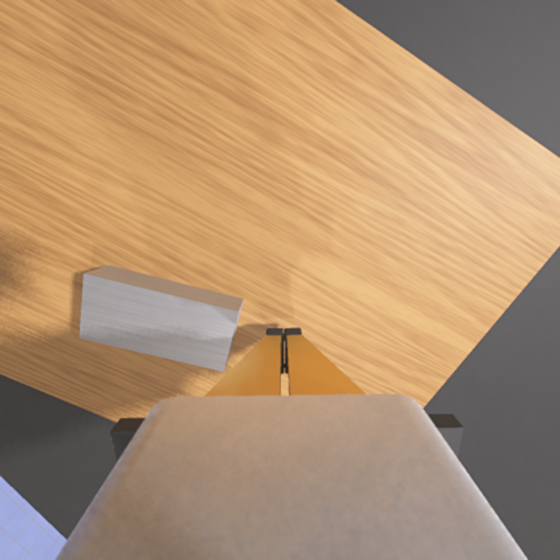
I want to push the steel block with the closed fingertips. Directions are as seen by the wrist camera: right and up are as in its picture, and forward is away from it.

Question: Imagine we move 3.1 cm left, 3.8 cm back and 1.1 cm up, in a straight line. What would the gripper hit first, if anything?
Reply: Nothing
